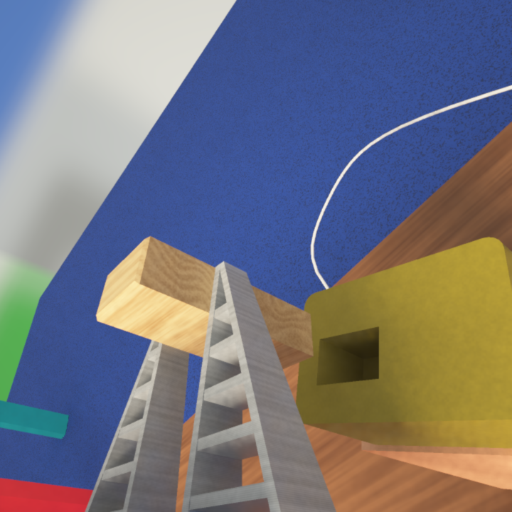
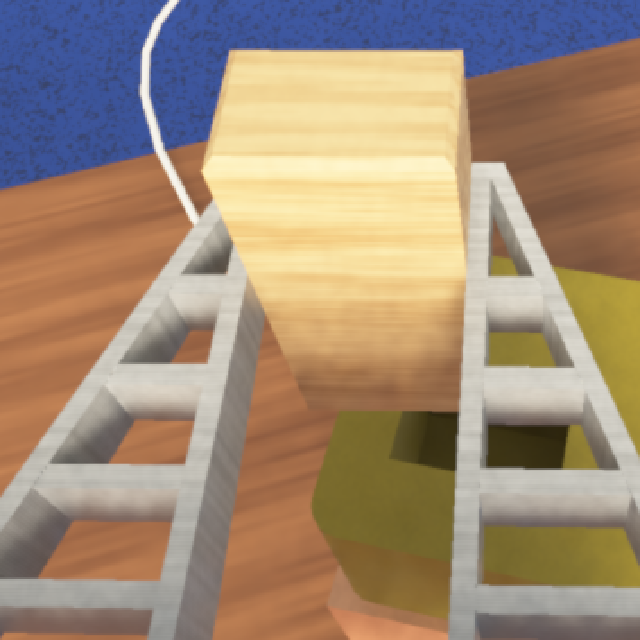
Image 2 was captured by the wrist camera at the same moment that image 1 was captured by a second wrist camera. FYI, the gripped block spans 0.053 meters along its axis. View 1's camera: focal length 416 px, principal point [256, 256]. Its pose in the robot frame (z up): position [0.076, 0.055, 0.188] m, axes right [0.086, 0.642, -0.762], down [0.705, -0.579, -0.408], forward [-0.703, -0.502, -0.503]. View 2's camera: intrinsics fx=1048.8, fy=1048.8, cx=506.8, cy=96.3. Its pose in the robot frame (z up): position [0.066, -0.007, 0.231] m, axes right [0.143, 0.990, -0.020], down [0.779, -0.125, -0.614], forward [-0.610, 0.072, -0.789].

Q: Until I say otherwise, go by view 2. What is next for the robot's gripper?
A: Twist the gripped block 11° clockwise, as seen from its tail end. Shift the gripped block 9.4 mm to the right and 4.3 mm nearer to the camera. Then guide it straight in.
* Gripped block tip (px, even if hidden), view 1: [288, 347]
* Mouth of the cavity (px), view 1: [346, 357]
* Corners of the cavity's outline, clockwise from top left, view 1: [319, 339], [378, 326], [379, 378], [316, 385]
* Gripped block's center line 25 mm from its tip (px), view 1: [219, 319]
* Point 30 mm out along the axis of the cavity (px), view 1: [269, 323]
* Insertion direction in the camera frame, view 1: [0.76, 0.41, 0.50]
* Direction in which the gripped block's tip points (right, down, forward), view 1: [0.76, 0.41, 0.50]
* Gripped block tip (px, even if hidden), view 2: [399, 362]
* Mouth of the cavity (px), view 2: [484, 421]
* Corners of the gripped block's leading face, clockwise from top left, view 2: [329, 320], [477, 321], [474, 407], [317, 405]
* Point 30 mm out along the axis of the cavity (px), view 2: [474, 320]
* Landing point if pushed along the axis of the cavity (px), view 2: [409, 404]
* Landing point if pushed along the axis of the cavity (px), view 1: [320, 360]
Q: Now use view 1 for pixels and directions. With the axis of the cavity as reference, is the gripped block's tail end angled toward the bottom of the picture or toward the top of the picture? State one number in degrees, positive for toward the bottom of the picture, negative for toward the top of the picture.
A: 0
